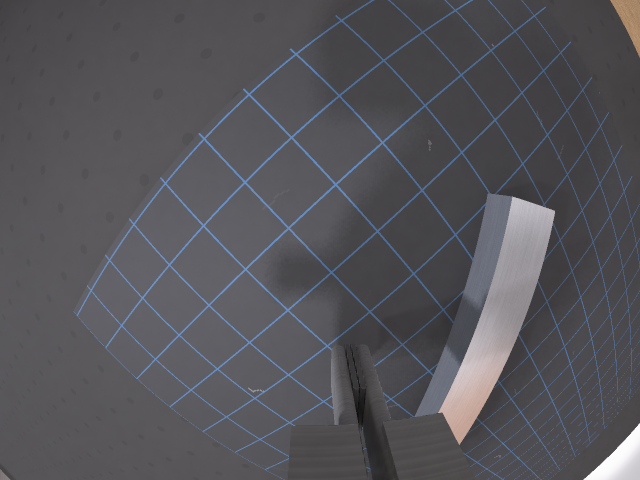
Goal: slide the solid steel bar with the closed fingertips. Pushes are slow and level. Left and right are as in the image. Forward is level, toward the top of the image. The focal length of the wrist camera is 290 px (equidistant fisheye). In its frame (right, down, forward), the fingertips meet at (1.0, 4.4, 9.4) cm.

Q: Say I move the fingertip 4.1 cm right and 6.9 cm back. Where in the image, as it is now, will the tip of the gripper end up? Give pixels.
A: (421, 460)

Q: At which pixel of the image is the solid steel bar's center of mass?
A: (471, 364)

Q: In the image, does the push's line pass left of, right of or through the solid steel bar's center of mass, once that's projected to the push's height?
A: Left of it

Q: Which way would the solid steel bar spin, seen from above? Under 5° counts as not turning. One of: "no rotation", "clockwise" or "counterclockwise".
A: counterclockwise

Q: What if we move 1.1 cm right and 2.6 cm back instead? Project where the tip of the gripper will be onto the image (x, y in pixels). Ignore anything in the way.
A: (372, 413)

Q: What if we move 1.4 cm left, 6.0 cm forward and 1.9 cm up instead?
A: (303, 189)

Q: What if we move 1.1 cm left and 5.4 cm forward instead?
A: (315, 210)
